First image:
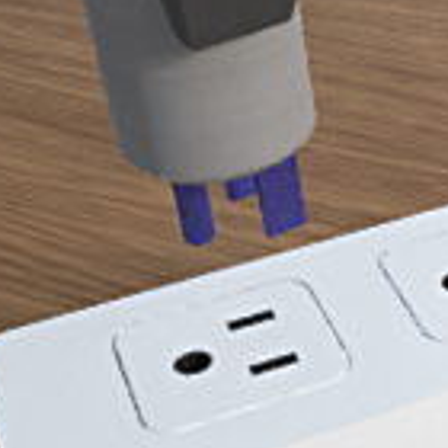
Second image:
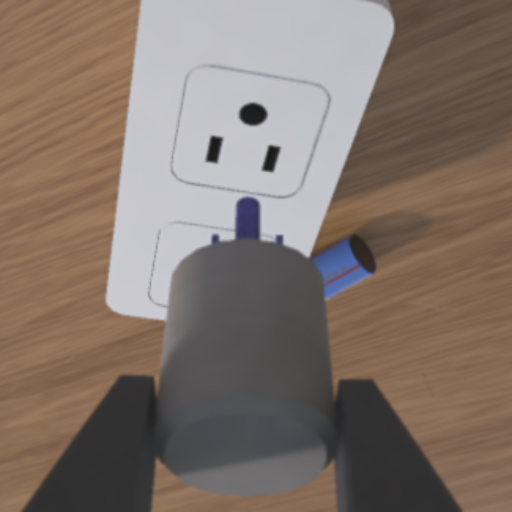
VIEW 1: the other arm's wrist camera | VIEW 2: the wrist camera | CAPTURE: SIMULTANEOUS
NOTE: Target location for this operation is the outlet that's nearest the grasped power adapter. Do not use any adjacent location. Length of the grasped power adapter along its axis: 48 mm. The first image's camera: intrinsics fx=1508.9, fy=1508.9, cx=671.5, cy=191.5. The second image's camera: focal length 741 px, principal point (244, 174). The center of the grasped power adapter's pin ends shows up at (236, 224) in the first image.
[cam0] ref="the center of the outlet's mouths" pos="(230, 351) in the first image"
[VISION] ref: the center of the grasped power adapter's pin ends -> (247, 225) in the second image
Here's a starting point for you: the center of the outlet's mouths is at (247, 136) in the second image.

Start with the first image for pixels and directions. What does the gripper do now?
Twist the grasped power adapter 11° clockwise, as seen from its tail end. Shift the grasped power adapter 0.0046 m left and 0.0020 m to the near side. Then slide it straight in.
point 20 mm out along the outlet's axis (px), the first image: (209, 248)
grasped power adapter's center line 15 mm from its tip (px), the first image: (220, 140)
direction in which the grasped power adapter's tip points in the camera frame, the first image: [0.00, 0.84, 0.55]
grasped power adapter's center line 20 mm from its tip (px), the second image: (246, 305)
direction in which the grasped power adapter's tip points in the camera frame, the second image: [0.01, -0.65, 0.76]
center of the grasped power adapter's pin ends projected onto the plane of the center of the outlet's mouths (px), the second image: (248, 154)
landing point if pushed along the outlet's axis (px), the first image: (258, 337)
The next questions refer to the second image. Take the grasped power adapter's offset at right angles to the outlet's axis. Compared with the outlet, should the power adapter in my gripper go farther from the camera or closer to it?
It should go closer to the camera.
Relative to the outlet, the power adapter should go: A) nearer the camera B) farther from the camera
A
